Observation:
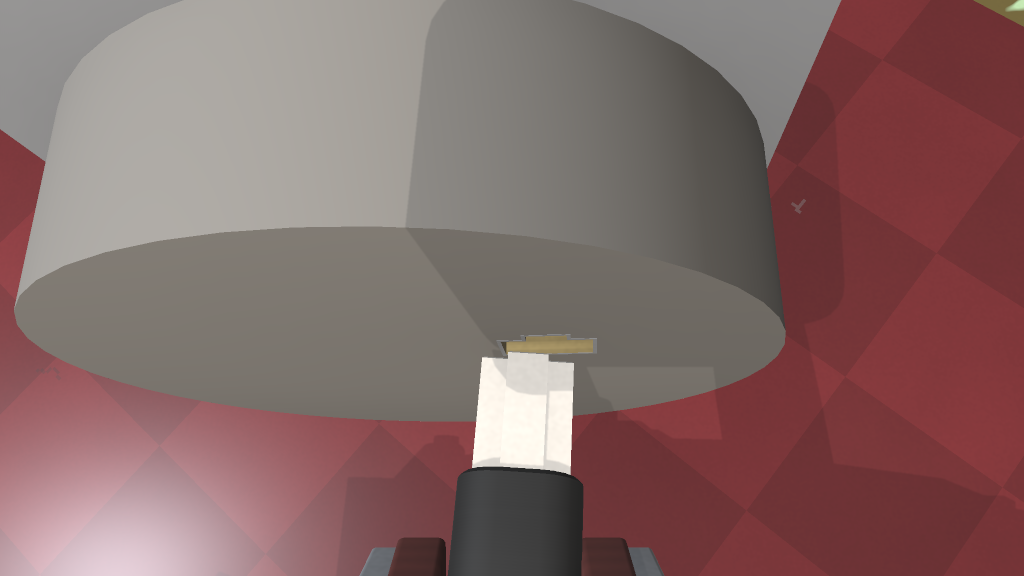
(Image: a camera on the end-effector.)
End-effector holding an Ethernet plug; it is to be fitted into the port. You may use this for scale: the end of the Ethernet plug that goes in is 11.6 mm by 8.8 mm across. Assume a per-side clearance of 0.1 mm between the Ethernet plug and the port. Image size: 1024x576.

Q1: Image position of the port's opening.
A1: (548, 347)
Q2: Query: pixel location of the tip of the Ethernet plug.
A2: (527, 368)
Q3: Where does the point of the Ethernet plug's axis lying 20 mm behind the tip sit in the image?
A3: (517, 525)
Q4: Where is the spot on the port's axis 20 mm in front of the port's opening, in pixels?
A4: (550, 503)
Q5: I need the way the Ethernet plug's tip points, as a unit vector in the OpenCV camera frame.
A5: [0.07, -0.88, 0.48]
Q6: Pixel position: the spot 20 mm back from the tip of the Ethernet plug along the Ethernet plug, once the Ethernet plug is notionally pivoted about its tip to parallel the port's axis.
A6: (528, 529)
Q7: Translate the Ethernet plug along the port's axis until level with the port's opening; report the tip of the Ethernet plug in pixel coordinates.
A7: (527, 345)
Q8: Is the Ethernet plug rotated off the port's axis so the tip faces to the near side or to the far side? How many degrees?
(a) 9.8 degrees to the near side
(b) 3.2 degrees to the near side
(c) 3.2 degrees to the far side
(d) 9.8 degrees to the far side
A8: d
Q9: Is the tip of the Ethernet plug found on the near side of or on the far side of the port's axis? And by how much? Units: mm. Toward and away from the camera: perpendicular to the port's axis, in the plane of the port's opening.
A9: near side, 1 mm
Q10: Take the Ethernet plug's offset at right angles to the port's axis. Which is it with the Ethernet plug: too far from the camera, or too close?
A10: Too close to the camera, 1 mm.
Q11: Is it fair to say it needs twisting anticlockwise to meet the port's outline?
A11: Yes
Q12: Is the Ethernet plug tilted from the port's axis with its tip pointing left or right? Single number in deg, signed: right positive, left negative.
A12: 3.5
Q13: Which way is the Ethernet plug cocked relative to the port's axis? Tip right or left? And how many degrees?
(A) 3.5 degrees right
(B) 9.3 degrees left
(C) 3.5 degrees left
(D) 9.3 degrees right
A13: A
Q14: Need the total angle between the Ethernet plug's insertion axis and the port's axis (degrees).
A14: 10.4 degrees
